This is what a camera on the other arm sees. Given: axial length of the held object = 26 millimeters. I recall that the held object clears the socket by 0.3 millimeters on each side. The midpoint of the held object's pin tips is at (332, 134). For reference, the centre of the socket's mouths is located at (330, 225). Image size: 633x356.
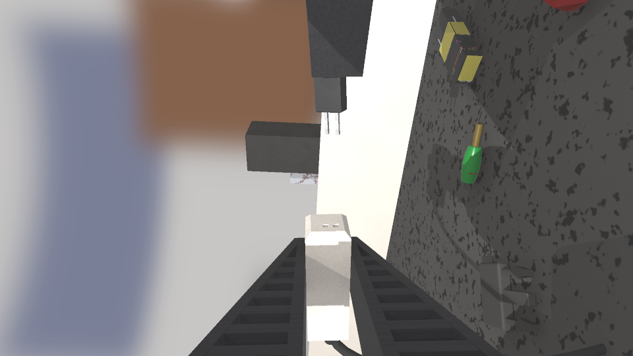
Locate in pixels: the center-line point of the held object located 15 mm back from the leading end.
(330, 82)
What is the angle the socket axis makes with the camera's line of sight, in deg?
61°
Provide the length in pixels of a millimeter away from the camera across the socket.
1.4
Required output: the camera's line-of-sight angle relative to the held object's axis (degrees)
76°
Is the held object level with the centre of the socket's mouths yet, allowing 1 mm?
no
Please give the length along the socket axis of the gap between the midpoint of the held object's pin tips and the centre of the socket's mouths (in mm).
33.3 mm
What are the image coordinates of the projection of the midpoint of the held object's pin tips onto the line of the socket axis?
(331, 130)
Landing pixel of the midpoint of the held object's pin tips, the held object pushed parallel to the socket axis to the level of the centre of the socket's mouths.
(331, 231)
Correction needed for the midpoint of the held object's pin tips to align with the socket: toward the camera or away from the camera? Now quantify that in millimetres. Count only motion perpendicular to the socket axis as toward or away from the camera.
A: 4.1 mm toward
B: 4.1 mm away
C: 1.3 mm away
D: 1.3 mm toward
B
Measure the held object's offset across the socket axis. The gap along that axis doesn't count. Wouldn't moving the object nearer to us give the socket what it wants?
No
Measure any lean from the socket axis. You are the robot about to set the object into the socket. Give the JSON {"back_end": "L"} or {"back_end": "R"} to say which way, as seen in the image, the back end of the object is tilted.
{"back_end": "L"}
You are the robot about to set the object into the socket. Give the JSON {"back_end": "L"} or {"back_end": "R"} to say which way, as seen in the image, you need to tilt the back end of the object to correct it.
{"back_end": "R"}
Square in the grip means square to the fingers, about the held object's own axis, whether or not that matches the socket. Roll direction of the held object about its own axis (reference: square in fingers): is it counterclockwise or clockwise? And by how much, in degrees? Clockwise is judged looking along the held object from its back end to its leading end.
Unclear from this view: somewhere between 35° clockwise and 4° clockwise. A closer look or another angle would help.
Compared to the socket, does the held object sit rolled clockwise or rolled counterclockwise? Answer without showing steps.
clockwise
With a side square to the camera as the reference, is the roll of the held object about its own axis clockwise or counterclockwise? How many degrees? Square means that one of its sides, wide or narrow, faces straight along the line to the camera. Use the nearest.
Can't tell exactly from this view: somewhere between 49° clockwise and 18° clockwise. I'd look again from closer, or from another side.
